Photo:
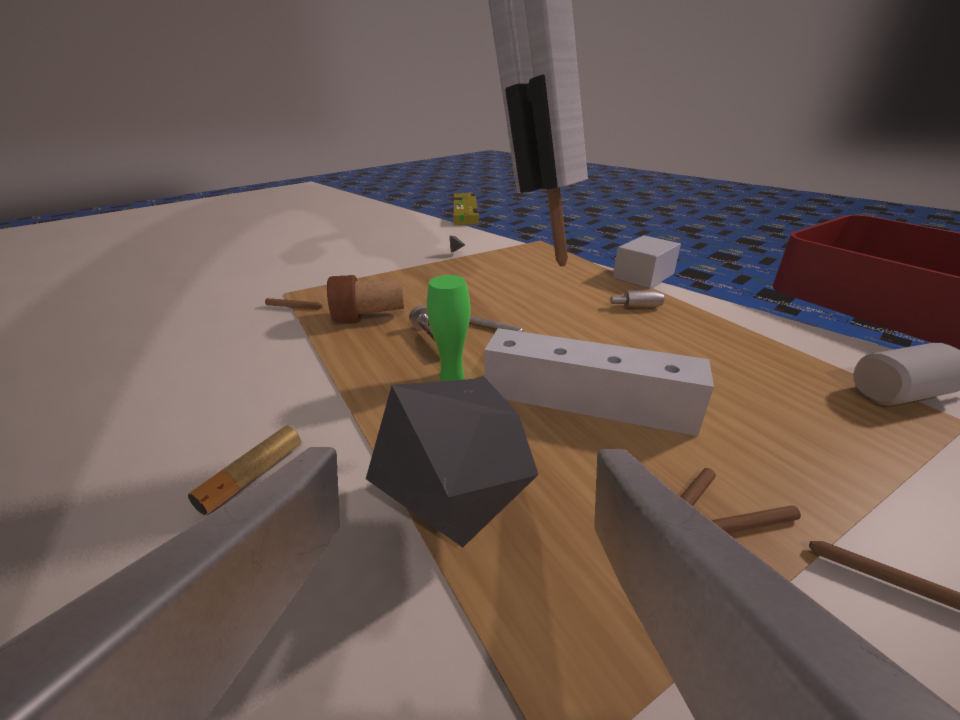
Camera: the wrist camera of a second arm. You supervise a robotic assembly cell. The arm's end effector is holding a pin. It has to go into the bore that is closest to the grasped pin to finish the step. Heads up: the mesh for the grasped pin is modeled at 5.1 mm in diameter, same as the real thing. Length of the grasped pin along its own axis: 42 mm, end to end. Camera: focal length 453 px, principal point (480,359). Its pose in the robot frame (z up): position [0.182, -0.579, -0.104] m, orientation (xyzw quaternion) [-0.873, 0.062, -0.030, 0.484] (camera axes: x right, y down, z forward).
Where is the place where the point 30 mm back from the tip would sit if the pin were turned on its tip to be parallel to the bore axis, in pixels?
(569,190)
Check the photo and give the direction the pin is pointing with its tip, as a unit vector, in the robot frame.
[0.16, -0.18, -0.97]
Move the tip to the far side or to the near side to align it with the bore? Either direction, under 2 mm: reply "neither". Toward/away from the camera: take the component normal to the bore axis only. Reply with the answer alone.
far side
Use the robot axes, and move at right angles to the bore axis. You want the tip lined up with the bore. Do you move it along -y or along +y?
+y
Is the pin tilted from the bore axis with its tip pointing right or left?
right
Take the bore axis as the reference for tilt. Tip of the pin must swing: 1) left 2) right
1
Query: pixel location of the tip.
(562,265)
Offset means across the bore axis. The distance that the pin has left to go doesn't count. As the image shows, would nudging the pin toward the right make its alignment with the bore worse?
No
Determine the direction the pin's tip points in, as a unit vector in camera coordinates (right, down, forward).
[0.19, 0.90, 0.38]
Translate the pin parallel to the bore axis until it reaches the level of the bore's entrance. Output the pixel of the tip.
(554,354)
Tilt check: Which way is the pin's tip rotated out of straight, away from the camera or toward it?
The tip is rotated 7° toward the camera.
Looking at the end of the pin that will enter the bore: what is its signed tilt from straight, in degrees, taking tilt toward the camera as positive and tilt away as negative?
7°
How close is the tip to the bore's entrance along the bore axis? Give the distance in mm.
43.2 mm
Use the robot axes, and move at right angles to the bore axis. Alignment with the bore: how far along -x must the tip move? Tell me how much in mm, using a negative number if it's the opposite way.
-3.2
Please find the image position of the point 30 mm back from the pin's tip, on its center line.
(553,190)
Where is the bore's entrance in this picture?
(559,351)
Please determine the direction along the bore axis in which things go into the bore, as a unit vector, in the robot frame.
[0.00, 0.00, -1.00]
